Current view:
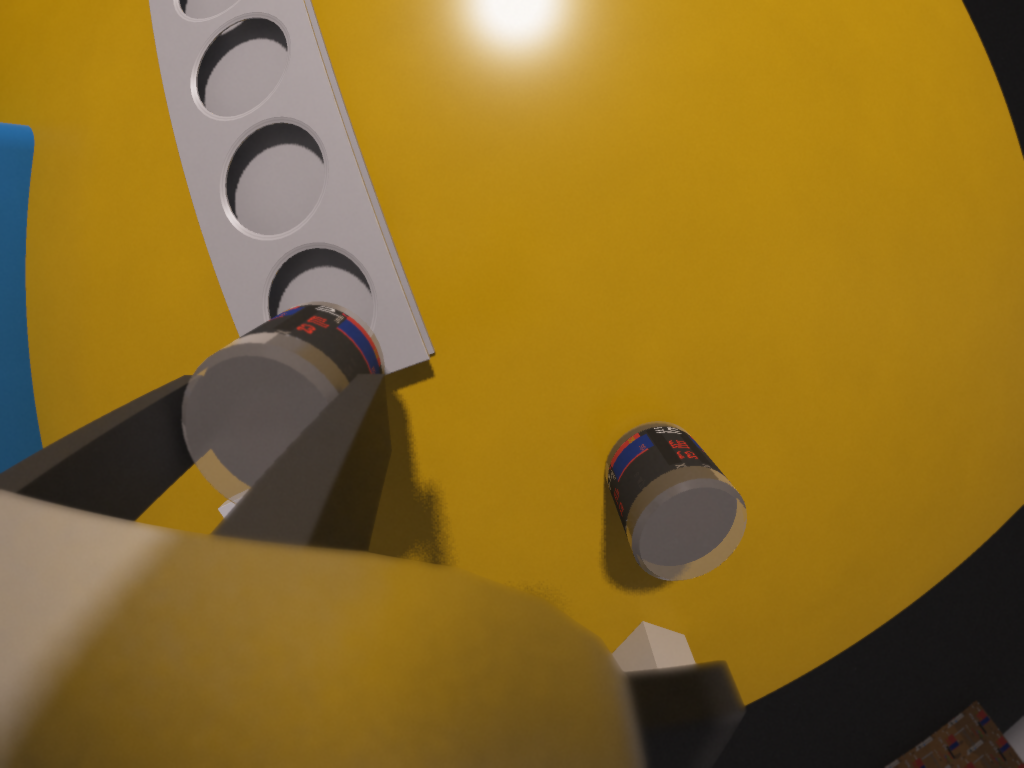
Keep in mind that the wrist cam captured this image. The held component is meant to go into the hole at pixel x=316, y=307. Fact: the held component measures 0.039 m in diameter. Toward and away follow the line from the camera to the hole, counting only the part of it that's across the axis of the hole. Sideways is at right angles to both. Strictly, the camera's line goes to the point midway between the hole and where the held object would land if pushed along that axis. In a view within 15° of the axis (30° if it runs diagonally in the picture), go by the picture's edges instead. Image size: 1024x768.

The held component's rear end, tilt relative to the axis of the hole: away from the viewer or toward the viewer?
toward
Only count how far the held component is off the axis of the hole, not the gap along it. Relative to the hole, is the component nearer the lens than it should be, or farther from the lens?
Nearer
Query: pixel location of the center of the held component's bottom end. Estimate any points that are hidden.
[321, 365]
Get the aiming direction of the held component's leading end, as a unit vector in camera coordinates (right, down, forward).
[-0.12, -0.32, 0.94]
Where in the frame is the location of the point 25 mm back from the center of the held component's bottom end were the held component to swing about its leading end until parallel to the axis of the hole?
[286, 390]
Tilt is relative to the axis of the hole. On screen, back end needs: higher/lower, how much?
Higher, 4.8°
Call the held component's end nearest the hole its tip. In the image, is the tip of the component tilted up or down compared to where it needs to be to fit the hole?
up
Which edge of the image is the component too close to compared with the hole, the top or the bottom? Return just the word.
bottom
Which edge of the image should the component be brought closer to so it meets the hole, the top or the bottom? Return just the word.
top
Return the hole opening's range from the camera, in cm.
17.4 cm
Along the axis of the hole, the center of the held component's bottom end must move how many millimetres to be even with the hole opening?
27 mm
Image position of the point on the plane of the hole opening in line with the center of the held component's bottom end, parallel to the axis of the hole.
[350, 346]
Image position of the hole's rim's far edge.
[272, 331]
